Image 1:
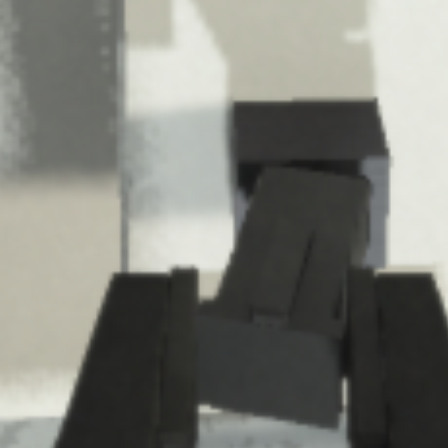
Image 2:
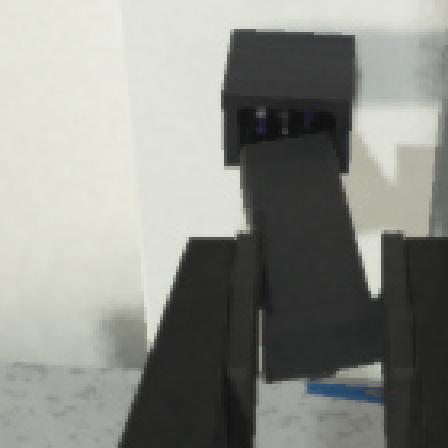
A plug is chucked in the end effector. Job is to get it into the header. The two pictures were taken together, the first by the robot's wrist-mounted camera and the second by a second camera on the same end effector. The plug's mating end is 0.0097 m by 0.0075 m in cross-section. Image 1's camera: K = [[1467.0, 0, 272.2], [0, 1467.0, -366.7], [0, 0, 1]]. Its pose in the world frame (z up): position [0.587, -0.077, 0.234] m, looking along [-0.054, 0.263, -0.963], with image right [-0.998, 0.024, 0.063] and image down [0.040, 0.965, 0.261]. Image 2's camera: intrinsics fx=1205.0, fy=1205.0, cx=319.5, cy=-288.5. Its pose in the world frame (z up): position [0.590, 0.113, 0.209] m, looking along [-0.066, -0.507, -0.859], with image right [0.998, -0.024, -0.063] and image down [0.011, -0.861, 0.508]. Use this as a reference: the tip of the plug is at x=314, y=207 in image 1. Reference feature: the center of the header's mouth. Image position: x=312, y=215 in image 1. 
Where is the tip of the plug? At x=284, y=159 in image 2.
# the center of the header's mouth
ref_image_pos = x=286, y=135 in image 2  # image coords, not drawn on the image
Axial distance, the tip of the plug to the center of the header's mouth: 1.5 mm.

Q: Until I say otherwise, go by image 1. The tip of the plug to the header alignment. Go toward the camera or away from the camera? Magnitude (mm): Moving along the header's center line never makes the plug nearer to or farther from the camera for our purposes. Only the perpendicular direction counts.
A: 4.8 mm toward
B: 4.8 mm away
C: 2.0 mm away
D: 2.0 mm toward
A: C

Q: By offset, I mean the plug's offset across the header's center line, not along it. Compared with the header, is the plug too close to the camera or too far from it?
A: Too close

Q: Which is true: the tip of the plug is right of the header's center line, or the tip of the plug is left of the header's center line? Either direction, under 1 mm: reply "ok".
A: ok

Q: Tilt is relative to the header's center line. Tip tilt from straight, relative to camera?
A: 4° away from the camera.

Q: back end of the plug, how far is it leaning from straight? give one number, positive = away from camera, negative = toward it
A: -4°
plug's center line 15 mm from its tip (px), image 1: x=282, y=318
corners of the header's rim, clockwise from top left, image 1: x=255, y=177, x=371, y=174, x=369, y=253, x=254, y=256
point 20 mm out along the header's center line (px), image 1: x=335, y=382
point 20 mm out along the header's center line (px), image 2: x=267, y=309
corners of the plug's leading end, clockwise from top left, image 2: x=239, y=143, x=330, y=129, x=328, y=174, x=240, y=188
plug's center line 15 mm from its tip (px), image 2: x=312, y=288
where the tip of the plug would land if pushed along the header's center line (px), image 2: x=286, y=147
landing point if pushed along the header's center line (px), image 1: x=313, y=196

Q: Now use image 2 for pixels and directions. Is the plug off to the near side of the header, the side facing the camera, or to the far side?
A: far

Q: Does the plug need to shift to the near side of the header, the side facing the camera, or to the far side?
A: near
